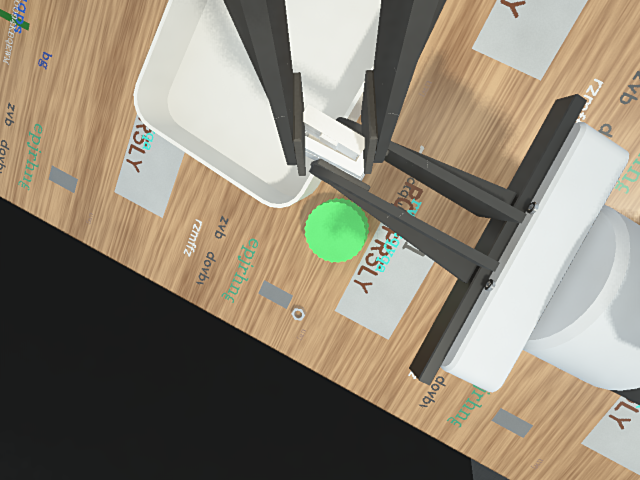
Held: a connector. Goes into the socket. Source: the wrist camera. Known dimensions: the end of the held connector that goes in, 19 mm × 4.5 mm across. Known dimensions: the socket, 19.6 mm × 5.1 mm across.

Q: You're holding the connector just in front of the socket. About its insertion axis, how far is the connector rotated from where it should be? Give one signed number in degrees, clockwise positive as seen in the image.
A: +3°
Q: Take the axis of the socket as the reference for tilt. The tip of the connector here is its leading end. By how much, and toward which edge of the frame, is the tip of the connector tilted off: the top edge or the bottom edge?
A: 2° toward the top edge
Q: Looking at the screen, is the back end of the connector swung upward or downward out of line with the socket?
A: downward
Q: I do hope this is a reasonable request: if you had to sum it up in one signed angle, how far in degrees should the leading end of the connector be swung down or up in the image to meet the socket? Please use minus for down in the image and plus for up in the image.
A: -2°
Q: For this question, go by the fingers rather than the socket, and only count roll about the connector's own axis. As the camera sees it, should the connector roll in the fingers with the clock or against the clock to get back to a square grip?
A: against the clock
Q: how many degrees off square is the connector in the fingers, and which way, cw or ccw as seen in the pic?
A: 32° cw
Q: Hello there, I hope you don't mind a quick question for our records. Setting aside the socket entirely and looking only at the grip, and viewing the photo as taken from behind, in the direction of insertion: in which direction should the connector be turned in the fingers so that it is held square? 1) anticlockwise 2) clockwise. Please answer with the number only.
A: 1
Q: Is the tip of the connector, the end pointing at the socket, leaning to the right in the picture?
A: No
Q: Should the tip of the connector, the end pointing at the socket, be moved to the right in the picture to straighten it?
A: Yes
